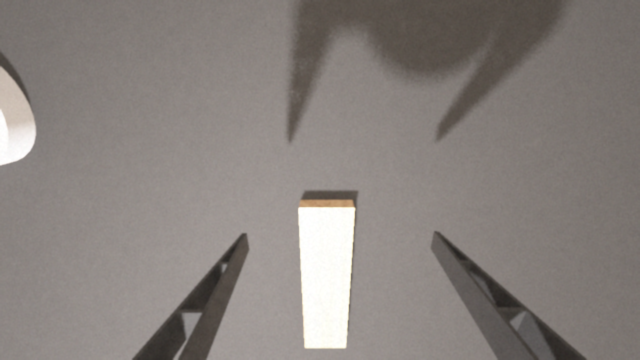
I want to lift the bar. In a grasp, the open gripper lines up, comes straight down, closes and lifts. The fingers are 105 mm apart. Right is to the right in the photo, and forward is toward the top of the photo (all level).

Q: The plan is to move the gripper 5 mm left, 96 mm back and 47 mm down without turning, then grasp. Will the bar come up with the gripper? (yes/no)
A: no

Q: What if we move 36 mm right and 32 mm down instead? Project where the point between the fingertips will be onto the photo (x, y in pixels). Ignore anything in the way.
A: (387, 211)

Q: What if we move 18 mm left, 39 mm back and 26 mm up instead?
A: (307, 330)

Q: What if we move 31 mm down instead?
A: (336, 212)
